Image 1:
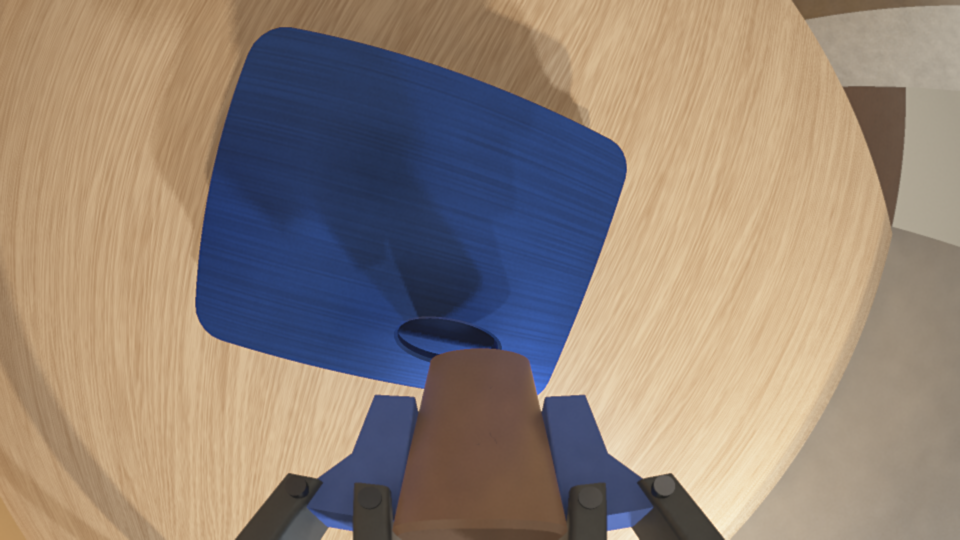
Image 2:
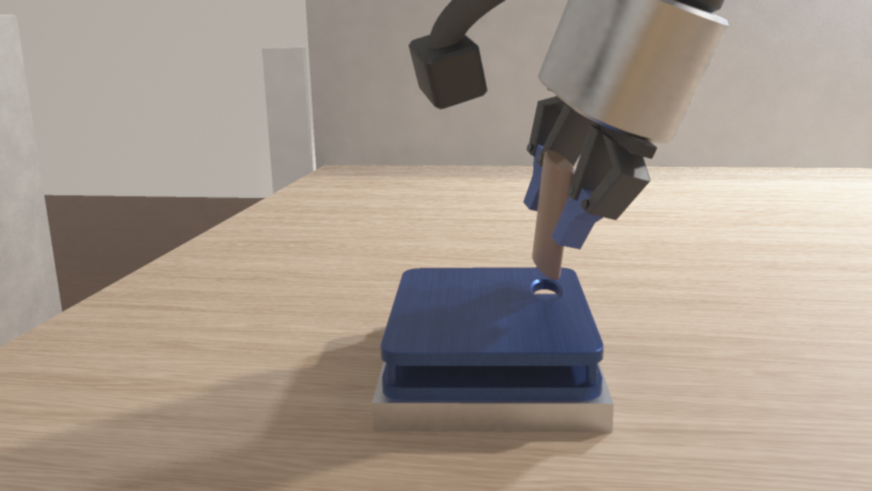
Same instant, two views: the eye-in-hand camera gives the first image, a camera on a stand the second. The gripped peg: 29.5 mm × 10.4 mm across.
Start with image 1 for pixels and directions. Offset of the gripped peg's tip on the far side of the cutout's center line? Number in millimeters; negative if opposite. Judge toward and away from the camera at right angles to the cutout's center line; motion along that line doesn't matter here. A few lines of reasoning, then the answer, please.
Image 1: tip at (480, 361), cutout at (449, 343)
Image 2: tip at (545, 267), cutout at (546, 289)
Let g be the gap along the axis, d the offset away from image 1's camera, and s the offset to the right in image 1
s ≈ 6.2 mm
In image 1 it looks 8.4 mm out along the axis: 0.48 g + 0.88 d - 0.05 s = 8.4
In image 2 it looks 11.6 mm out along the axis: 0.95 g + 0.22 d + 0.23 s = 11.6
Solving: g = 9.6 mm, d = 4.6 mm
=> 4.6
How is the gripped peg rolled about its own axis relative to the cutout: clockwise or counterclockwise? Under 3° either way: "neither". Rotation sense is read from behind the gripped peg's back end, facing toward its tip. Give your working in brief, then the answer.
Across its tip, its midline runs from (435, 361) to (524, 361)
Matched to the cutout, that would run from (437, 349) to (521, 373)
So it's rolled about 19° counterclockwise
=> Counterclockwise
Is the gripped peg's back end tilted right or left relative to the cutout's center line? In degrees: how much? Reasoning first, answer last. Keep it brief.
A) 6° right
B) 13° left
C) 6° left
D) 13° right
Tip at (480, 361)
50 mm back along its center line: (480, 495)
If it were straight, that would be at (544, 486)
The difference has a component of 61.7 px left
At about 5.39 px/mm, that's 61.7 / 5.39 = 11.4 mm
Its back end leans asin(11.4 / 50) = 13° that way, so its tip points right
=> B
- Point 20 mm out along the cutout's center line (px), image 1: (462, 376)
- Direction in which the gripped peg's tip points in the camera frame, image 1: [0.00, -0.28, 0.96]
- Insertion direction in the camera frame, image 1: [-0.24, -0.26, 0.93]
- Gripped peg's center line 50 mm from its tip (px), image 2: (557, 179)
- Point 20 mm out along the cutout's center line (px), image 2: (547, 252)
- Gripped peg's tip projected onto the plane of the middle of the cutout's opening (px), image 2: (545, 284)
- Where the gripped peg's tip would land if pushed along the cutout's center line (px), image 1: (472, 347)
